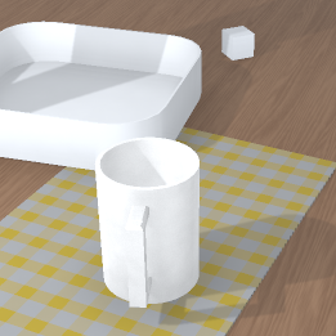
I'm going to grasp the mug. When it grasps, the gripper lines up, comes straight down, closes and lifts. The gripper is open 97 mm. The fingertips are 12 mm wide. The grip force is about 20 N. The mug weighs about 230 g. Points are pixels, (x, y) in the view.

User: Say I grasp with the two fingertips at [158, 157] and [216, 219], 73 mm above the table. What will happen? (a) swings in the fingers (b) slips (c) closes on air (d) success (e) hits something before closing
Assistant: b
